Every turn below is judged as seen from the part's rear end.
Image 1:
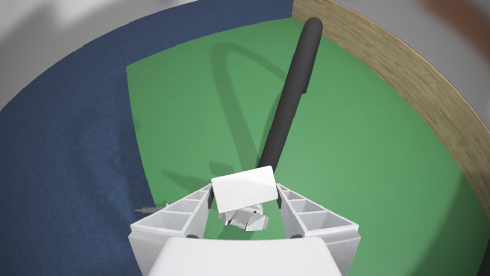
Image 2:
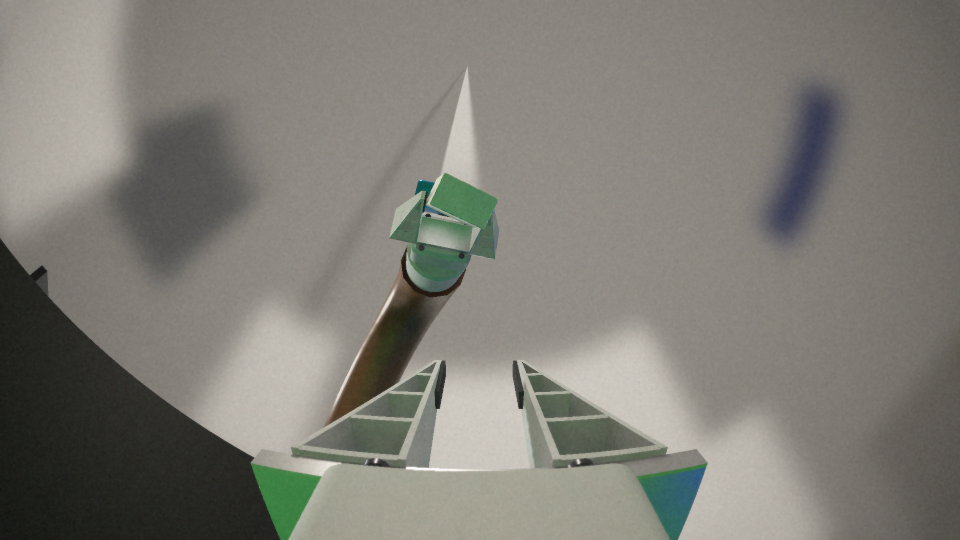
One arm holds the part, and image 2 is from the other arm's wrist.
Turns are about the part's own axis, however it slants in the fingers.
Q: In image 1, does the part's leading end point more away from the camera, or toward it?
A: away

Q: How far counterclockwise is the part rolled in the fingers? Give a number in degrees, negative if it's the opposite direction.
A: +13
